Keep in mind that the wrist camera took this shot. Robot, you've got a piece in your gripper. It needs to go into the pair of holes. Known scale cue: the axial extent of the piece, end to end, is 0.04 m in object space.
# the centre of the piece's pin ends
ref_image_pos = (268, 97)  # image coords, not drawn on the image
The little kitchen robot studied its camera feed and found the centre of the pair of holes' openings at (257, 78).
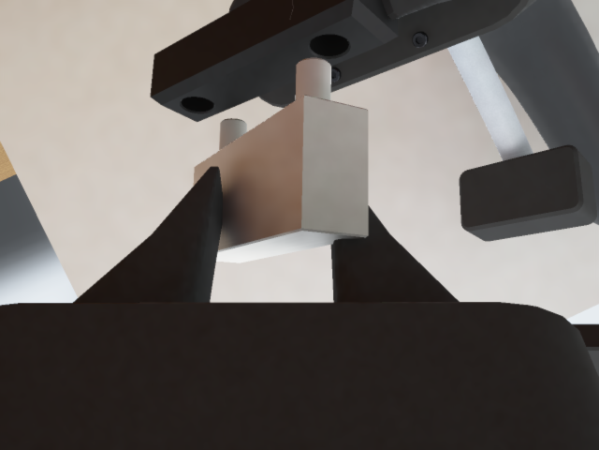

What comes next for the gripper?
Swing the piece's rear end 7° towards the camera, pivoting on its leading end. Turn it 21° clockwise, as seen from its rear end. Shift the piece 3 mm left and 4 mm towards the camera. Then slide it straight in.

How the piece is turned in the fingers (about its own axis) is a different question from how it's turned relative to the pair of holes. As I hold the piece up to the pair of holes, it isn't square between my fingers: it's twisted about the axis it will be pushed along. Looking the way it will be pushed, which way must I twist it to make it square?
Counterclockwise
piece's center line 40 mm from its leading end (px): (264, 249)
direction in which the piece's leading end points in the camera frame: [0.02, -0.99, 0.15]
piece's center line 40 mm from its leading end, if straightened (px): (263, 245)
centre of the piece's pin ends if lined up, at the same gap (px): (256, 89)
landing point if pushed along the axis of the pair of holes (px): (268, 86)
